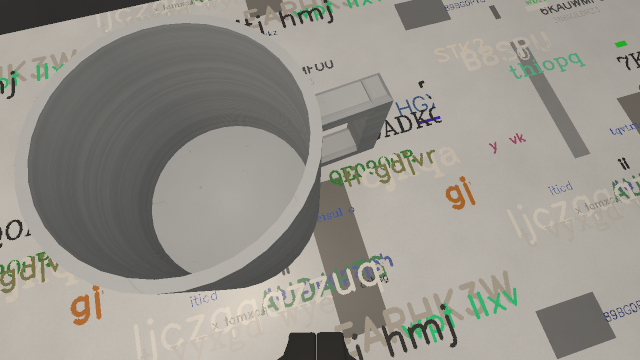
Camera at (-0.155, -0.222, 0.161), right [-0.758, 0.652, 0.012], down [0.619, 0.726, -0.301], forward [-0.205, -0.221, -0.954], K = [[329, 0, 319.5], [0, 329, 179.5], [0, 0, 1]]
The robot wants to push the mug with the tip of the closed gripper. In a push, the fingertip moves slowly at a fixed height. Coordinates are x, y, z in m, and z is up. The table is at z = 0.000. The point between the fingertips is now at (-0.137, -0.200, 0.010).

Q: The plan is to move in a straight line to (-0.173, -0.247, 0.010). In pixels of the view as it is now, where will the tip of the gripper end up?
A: (310, 214)

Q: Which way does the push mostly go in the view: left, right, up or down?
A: up

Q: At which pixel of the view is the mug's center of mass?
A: (230, 177)

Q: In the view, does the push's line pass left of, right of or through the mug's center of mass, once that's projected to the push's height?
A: Right of it

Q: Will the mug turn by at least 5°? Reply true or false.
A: true
